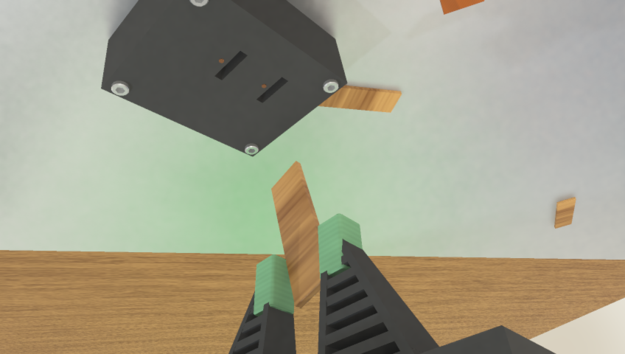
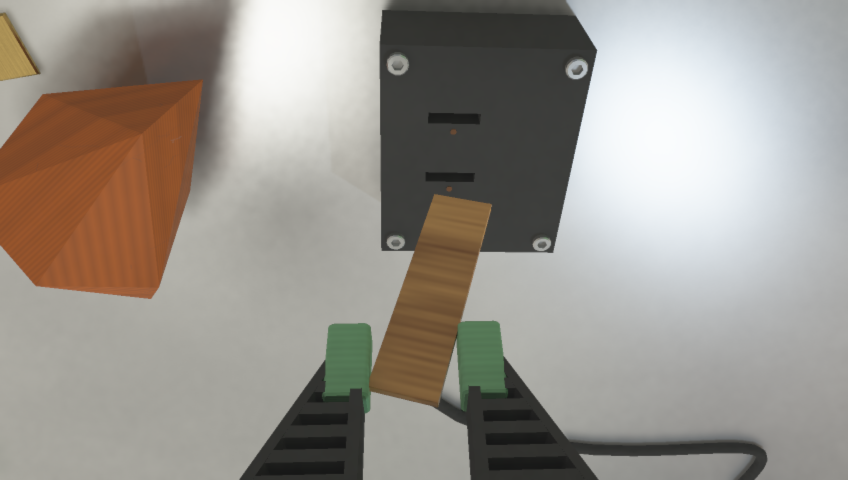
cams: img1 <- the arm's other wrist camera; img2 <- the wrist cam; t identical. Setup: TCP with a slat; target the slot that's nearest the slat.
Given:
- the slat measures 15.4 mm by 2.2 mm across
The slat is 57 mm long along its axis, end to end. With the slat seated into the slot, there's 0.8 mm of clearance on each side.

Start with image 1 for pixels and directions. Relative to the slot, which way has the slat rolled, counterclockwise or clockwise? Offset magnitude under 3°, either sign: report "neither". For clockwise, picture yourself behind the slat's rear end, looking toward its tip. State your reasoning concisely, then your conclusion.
Across its tip, its midline runs from (273, 189) to (298, 161)
Matched to the slot, that would run from (272, 189) to (298, 162)
So it's rolled about 2° counterclockwise
Answer: neither

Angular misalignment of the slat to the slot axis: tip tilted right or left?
left

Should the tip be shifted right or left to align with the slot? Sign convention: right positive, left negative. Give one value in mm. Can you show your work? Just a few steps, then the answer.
Tip at (285, 175), slot at (272, 90)
Gap along the axis ≈ 46.3 mm
Pushed straight in, it lands at (273, 89)
Its miss has a component of 1.3 px right
Scale that way ≈ 2.28 px/mm
Offset = 1.3 / 2.28 = 0.6 mm
Answer: -0.6

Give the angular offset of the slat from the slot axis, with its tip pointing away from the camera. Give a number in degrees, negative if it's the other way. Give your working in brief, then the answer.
If it were straight, the slat would be seen about 56° from end-on
It's seen about 36° from end-on
Its rear end leans 56 - 36 = 20° toward the camera, so its tip points away from the camera
Answer: +20
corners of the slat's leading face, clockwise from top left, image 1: (295, 160), (300, 163), (275, 190), (271, 188)
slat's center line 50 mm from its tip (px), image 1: (310, 272)
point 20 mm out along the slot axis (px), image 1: (276, 124)
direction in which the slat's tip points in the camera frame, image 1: [-0.19, -0.57, 0.80]
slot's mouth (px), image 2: (454, 118)
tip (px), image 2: (462, 201)
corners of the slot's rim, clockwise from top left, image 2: (428, 112), (481, 113), (479, 124), (427, 123)
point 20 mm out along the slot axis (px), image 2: (458, 150)
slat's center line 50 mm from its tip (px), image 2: (411, 366)
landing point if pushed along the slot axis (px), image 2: (452, 118)

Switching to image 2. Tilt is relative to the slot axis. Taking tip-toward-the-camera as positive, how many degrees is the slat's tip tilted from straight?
9 degrees

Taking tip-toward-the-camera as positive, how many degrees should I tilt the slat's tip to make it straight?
-9 degrees
